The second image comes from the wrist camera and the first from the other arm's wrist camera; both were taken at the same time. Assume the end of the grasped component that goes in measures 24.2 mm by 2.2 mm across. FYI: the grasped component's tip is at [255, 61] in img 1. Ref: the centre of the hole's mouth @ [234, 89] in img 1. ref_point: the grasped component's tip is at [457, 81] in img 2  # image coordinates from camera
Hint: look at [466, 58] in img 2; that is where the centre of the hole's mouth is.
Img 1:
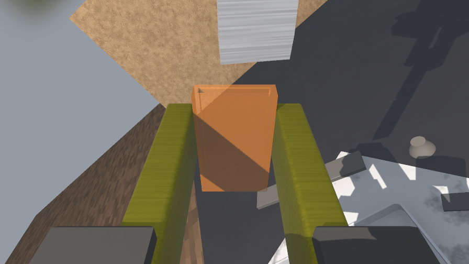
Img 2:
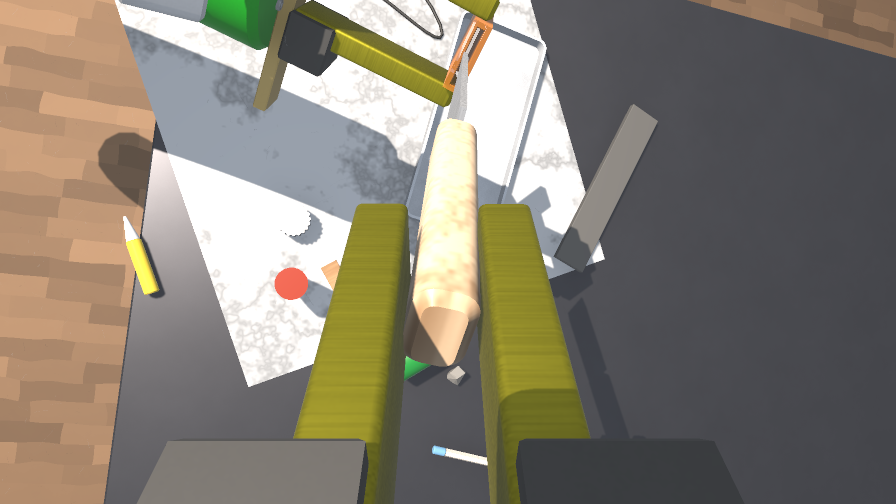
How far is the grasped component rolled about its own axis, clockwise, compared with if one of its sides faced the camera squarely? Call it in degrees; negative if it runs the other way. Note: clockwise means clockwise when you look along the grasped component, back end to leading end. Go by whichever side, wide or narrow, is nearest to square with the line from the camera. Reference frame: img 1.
-17
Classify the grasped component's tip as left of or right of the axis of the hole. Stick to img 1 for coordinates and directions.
right
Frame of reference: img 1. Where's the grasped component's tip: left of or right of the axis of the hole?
right
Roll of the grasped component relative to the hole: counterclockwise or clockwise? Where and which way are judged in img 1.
counterclockwise
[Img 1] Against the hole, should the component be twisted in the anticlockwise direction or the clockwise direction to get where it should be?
clockwise
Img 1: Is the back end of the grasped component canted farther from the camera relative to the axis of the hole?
yes
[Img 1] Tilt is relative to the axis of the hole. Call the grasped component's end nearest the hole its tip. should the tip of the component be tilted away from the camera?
yes
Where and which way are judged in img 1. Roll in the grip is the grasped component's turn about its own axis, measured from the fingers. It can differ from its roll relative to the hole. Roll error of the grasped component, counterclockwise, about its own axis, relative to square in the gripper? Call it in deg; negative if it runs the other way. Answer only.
-13
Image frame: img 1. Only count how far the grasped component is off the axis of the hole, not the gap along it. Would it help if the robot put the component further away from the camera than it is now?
No
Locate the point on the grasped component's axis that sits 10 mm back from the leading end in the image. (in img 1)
[257, 30]
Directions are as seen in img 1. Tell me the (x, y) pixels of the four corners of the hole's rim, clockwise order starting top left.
[199, 87], [269, 87], [270, 92], [198, 92]
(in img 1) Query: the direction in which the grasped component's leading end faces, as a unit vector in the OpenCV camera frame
[0.00, 0.82, 0.57]
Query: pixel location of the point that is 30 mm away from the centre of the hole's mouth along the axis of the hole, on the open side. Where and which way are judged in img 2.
[461, 78]
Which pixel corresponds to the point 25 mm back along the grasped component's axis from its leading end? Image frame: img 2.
[456, 102]
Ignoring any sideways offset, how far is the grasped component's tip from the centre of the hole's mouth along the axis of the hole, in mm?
10.6 mm
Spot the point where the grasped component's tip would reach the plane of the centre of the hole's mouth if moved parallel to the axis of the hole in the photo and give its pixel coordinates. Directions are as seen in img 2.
[459, 74]
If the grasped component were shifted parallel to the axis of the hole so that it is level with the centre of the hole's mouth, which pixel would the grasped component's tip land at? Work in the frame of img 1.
[254, 89]
